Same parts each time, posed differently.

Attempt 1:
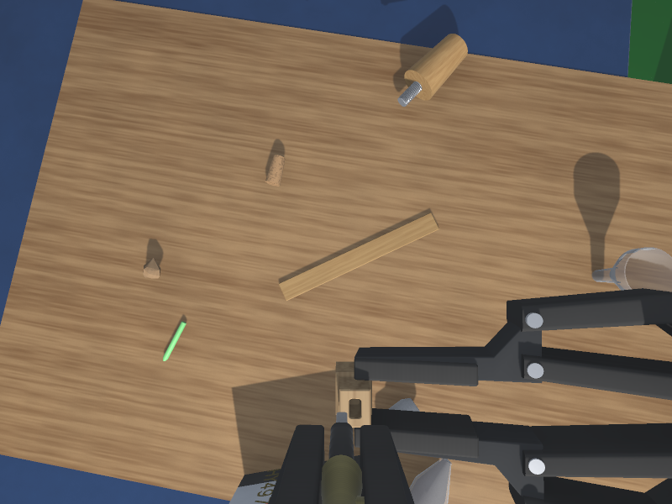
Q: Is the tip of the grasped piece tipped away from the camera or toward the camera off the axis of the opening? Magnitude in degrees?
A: 2 degrees toward
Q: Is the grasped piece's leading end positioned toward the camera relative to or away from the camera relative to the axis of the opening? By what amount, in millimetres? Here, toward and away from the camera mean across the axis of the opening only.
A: 0 mm
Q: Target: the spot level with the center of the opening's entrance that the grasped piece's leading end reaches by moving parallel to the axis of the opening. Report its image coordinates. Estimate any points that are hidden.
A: (341, 408)

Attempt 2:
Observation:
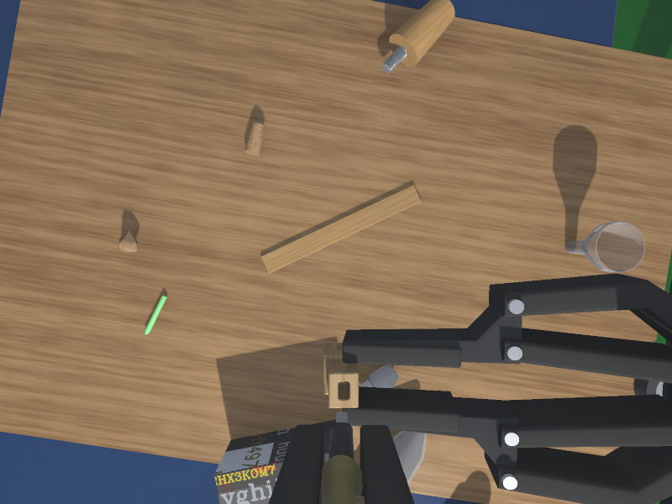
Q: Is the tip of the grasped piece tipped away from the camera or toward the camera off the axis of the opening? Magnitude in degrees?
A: 4 degrees away
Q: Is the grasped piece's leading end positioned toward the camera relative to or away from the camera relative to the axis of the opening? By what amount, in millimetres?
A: 2 mm away
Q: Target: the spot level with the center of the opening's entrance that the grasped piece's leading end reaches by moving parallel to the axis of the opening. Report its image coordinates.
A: (339, 398)

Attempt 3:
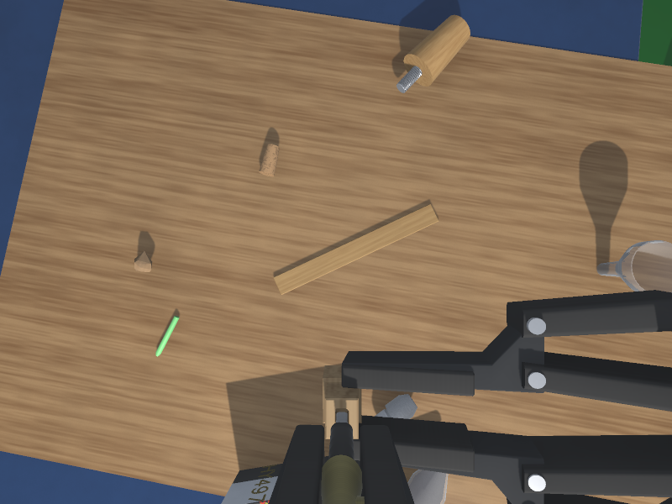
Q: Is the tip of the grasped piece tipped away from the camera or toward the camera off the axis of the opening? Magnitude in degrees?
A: 0 degrees
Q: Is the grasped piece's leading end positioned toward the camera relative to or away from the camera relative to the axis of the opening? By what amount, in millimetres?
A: 0 mm
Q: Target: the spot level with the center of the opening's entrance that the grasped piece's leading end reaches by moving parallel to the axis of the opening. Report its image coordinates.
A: (341, 419)

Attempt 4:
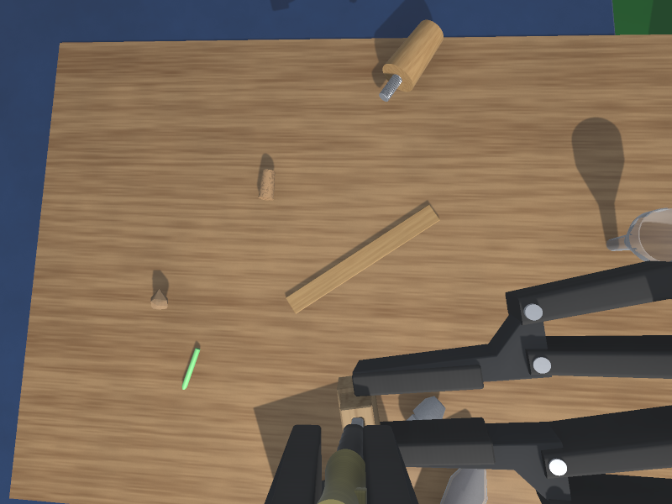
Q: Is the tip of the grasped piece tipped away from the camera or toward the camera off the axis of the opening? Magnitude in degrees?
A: 4 degrees away
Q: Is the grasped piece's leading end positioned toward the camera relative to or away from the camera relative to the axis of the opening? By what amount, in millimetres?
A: 2 mm toward
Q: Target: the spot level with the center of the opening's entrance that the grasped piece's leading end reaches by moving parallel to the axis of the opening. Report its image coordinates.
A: (357, 420)

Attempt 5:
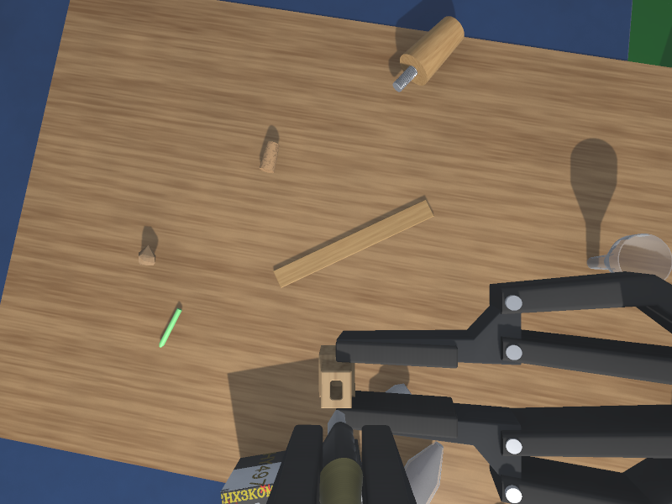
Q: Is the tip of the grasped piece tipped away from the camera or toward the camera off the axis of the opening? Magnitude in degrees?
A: 2 degrees toward
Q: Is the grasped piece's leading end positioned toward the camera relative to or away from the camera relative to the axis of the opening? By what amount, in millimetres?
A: 4 mm away
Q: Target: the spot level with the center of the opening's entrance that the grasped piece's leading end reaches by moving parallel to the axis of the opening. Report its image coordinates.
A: (336, 403)

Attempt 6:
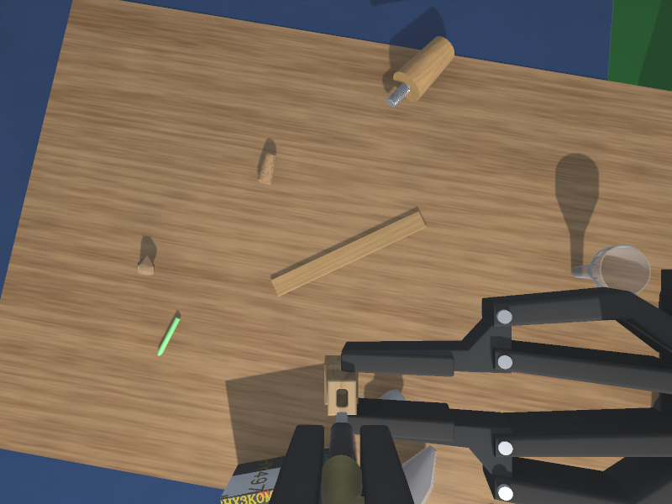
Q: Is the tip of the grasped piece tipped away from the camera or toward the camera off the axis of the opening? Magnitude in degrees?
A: 1 degree toward
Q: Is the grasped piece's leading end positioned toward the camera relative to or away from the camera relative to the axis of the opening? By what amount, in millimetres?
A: 1 mm toward
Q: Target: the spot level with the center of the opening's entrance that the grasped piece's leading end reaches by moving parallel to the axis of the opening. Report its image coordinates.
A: (340, 394)
